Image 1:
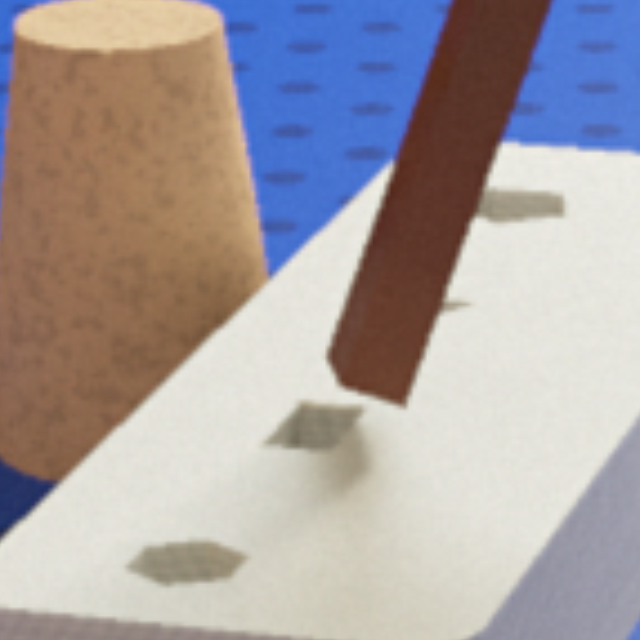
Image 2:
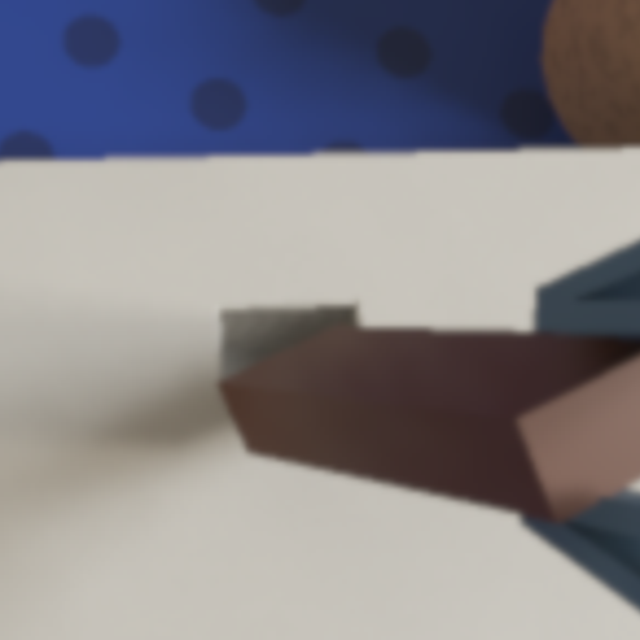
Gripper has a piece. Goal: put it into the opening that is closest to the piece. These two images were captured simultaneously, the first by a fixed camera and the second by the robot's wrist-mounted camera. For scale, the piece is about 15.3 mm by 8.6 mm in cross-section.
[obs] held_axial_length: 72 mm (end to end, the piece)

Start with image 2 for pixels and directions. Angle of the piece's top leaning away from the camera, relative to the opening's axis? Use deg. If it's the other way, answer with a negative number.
-11
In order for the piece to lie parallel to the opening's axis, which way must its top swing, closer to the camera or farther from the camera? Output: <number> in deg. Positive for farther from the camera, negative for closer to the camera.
11
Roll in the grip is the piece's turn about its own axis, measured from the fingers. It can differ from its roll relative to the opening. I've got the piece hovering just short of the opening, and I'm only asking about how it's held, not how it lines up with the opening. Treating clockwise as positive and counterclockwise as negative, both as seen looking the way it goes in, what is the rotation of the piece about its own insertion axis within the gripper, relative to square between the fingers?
-28°
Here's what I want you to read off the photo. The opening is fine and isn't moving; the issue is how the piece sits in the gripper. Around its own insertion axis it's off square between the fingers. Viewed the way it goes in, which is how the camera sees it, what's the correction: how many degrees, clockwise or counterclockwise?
28 degrees clockwise
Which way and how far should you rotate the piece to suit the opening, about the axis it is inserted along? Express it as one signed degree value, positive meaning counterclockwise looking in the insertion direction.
-24°
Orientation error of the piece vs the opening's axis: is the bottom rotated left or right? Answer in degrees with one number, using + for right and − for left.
-19
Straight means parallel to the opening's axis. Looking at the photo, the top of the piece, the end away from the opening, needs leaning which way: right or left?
left
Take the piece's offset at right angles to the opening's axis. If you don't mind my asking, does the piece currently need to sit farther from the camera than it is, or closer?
farther
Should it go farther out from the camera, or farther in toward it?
Farther out from the camera, 7 mm.
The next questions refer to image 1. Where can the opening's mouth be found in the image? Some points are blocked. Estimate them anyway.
(312, 425)
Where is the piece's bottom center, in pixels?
(364, 382)
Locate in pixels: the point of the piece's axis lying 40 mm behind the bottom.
(473, 78)
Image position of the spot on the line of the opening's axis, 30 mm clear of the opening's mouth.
(304, 194)
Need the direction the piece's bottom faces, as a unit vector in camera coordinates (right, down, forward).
[-0.35, 0.91, 0.24]
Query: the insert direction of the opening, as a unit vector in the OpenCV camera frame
[-0.01, 0.91, 0.41]
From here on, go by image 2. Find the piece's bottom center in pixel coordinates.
(292, 389)
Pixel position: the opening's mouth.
(290, 342)
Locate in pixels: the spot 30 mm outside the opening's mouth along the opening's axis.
(321, 258)
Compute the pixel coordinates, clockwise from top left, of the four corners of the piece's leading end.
(216, 382), (337, 325), (366, 395), (246, 453)
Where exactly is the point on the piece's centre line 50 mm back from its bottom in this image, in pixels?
(491, 412)
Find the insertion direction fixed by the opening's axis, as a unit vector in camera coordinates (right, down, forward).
[-0.13, 0.21, 0.97]
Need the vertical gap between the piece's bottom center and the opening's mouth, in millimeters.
7 mm
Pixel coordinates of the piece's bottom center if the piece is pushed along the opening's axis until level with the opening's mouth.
(286, 404)
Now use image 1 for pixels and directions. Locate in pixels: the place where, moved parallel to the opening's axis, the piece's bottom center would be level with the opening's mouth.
(365, 433)
